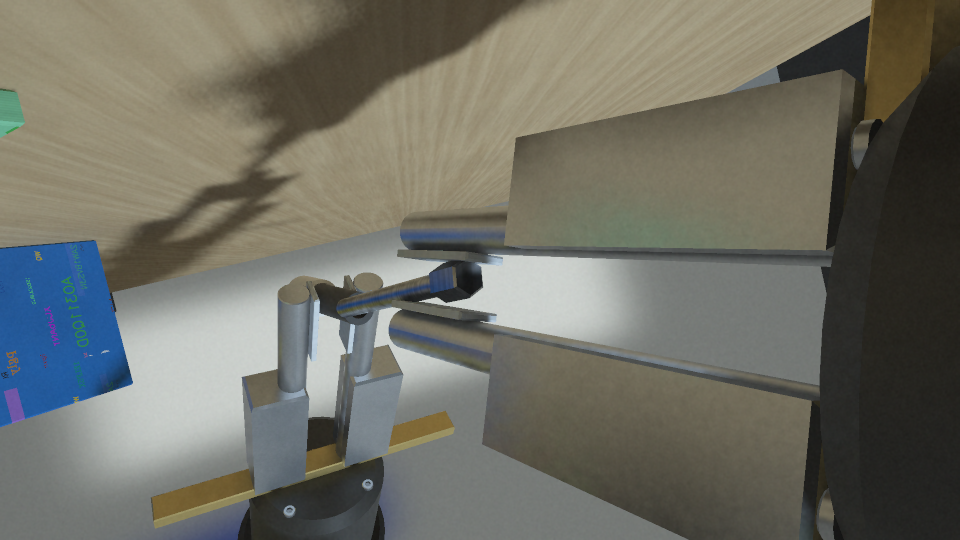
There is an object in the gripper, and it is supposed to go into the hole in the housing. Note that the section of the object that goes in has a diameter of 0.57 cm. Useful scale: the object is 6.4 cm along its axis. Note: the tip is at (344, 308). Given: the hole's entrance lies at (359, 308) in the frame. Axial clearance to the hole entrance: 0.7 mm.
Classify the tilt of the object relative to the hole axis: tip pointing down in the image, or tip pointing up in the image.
down
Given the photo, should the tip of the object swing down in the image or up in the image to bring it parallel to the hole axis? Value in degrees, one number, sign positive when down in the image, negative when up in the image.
-13
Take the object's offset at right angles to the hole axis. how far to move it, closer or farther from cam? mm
farther, 5 mm
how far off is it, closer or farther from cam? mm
closer, 5 mm
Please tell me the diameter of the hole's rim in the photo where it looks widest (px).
20 px
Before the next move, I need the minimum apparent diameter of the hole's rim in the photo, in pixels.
18 px
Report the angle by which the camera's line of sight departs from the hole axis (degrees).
26°
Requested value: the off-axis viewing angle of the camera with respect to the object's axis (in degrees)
25°
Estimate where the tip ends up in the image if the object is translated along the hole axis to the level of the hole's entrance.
(343, 307)
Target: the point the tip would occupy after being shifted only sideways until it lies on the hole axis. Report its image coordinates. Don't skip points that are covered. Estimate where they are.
(360, 309)
